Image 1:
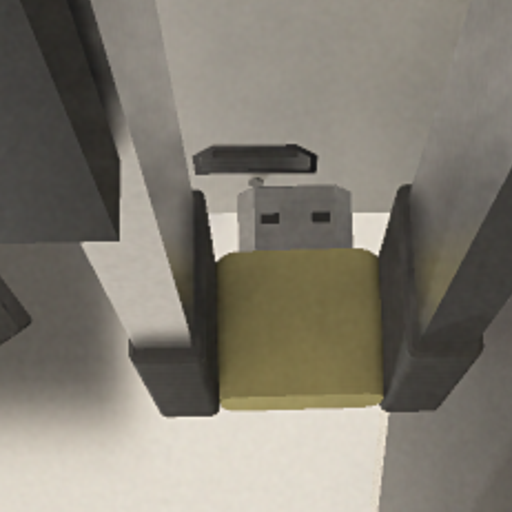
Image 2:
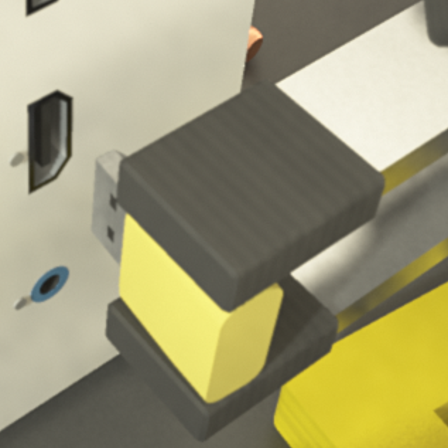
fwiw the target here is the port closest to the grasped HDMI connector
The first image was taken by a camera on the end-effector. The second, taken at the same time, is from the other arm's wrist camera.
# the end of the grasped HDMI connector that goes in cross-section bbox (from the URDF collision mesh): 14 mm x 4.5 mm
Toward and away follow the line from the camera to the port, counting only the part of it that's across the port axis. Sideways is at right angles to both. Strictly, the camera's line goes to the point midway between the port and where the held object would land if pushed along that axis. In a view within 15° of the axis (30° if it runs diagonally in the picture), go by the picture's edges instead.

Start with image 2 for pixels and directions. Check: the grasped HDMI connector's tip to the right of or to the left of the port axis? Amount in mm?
right, 0.9 mm

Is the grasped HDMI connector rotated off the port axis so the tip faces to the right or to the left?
right

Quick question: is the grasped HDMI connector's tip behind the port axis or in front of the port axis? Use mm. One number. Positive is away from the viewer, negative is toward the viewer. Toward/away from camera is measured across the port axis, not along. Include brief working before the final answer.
Image 2: tip at [107, 187], port at [50, 139]
Image 1: tip at [293, 193], port at [255, 159]
Let g be the gap along the axis, d the offset away from image 2's camera, and s the offset to the right in image 2
s ≈ 0.9 mm
In image 2 it looks 9.1 mm out along the axis: 0.84 g + 0.54 d = 9.1
In image 1 it looks 4.8 mm across the axis (right is positive): 0.87 d - 0.5 s = 4.8
Solving: g = 7.0 mm, d = 6.0 mm
Final answer: 6.0
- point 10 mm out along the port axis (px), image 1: [255, 230]
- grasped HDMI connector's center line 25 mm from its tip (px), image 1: [300, 391]
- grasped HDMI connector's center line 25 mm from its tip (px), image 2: [234, 338]
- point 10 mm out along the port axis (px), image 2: [100, 190]
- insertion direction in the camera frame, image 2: [-0.57, -0.57, 0.59]
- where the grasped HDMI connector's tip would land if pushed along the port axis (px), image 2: [73, 152]
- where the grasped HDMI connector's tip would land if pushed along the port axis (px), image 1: [293, 143]
